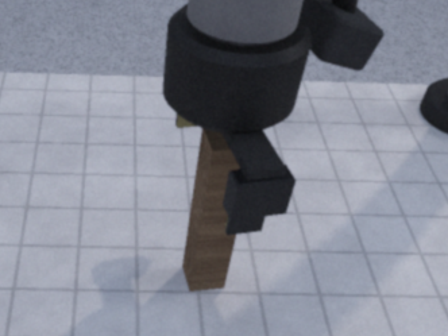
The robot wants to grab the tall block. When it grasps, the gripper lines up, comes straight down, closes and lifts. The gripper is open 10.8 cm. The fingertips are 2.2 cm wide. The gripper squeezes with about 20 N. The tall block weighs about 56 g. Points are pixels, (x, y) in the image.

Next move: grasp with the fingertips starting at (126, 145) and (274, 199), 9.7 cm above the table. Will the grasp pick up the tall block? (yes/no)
yes
